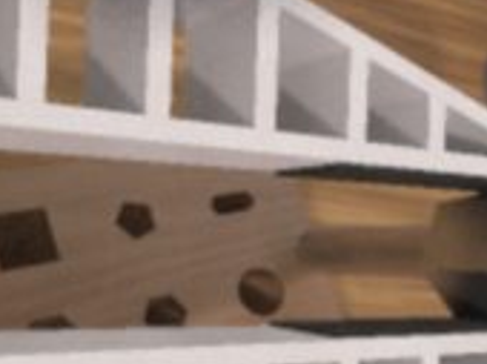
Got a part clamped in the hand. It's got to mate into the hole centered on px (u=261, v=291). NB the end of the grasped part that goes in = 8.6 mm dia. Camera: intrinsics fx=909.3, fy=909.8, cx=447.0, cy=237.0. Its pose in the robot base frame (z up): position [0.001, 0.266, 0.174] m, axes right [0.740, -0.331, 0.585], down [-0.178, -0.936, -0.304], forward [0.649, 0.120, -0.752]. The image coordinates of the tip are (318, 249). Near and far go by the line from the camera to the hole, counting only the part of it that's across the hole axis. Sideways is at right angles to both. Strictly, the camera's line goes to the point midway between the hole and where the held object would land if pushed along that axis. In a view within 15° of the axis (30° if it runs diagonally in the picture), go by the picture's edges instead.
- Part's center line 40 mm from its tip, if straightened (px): (448, 169)
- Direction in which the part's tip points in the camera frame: [-0.60, 0.00, 0.80]
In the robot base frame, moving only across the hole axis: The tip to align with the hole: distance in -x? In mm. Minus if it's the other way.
12.0
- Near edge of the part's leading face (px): (298, 260)
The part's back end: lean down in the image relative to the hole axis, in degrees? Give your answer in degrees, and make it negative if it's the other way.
15
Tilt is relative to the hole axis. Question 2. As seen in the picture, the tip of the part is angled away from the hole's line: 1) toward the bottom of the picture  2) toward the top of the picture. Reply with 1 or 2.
2
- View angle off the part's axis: 29°
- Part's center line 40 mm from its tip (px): (452, 253)
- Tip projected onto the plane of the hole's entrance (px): (310, 253)
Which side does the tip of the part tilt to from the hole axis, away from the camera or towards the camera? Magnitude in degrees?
Away, 9°
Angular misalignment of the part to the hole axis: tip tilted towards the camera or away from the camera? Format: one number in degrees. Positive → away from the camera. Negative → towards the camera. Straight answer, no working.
9
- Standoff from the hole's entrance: 2.7 mm
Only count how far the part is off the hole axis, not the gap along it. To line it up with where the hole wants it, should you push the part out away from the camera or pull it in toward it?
Pull in
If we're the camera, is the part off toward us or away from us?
away from us
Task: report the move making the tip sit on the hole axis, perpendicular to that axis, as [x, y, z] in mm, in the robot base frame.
[-12.0, -4.6, 0.0]
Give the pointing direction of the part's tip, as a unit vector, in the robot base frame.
[0.07, 0.30, -0.95]
